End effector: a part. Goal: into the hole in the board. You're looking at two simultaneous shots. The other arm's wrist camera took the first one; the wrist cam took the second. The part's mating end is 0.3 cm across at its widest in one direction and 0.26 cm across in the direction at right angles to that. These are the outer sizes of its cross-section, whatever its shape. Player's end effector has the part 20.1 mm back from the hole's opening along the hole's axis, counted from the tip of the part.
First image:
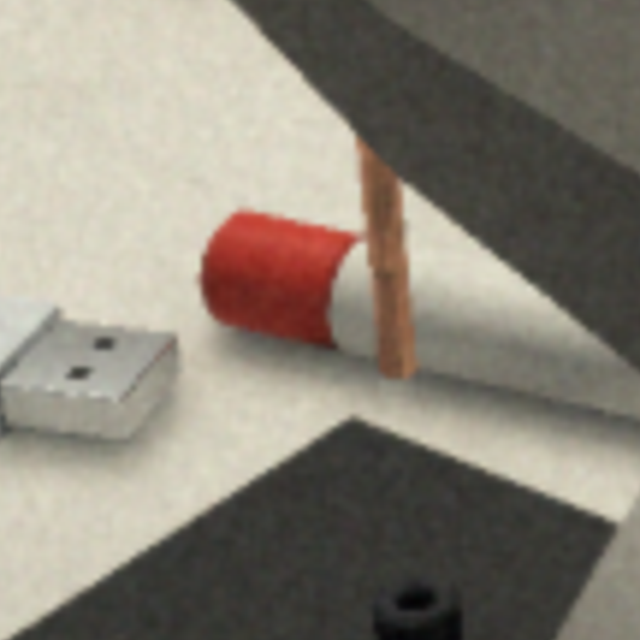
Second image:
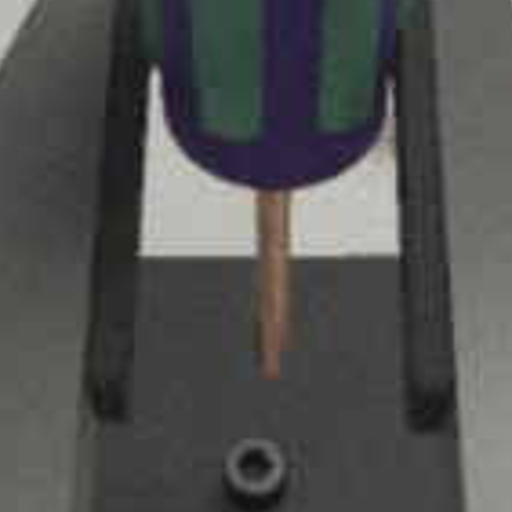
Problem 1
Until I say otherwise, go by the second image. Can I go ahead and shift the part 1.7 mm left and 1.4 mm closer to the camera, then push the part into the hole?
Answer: Not yet. Twist the part 2° counterclockwise, as seen from its tail end. Then make that move, and slide it straight in.
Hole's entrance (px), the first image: x=415, y=598
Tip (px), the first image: x=398, y=371
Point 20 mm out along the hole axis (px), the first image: x=395, y=387
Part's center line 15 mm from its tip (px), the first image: x=382, y=204
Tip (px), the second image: x=271, y=362
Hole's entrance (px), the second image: x=254, y=464
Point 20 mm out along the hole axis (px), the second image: x=254, y=375
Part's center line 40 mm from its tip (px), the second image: x=274, y=114
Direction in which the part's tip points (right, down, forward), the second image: [0.06, 0.64, 0.77]
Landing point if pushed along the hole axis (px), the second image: x=270, y=452
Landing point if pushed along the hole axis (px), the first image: x=417, y=582
